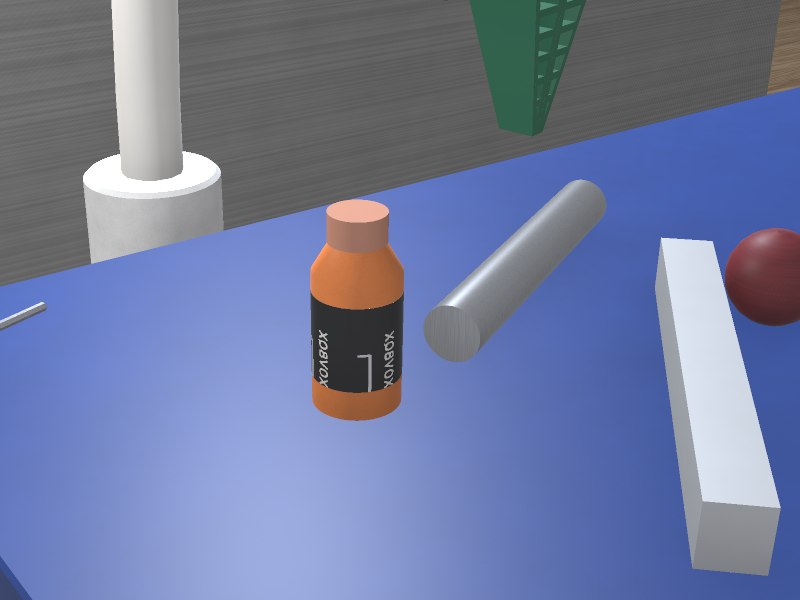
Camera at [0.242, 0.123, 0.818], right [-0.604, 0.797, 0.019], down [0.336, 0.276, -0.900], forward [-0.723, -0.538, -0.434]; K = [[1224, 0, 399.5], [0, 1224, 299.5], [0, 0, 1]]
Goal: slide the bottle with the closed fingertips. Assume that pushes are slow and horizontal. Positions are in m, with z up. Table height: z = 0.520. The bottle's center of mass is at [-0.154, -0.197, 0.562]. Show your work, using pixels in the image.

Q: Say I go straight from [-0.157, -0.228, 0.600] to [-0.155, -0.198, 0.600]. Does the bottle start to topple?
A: Center of mass: [357, 318]
Path: [309, 224] to [355, 242]
The push is 0.080 m up, and the edge of the base is 0.021 m past the center of mass.
Tipping takes table friction over about 0.3, and most tables have more.
Answer: Yes.
